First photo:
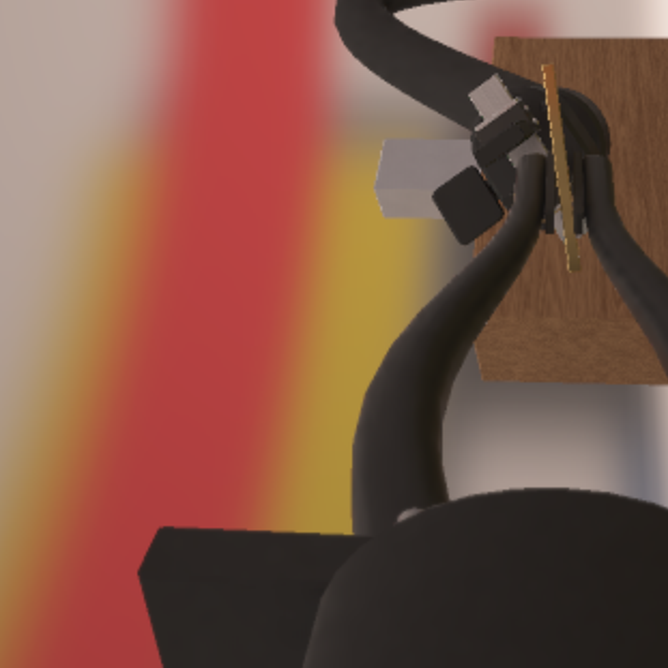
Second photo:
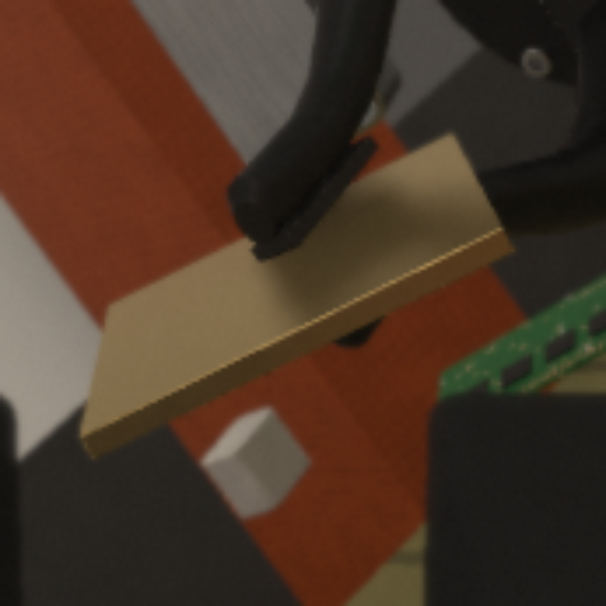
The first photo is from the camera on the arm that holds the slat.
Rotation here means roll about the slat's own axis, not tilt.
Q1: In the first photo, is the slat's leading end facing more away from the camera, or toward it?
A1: Away
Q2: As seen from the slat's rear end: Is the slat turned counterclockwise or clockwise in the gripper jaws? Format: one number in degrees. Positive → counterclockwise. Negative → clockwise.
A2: 8
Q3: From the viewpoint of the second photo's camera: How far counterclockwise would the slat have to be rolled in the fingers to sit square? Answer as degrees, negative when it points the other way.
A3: 8
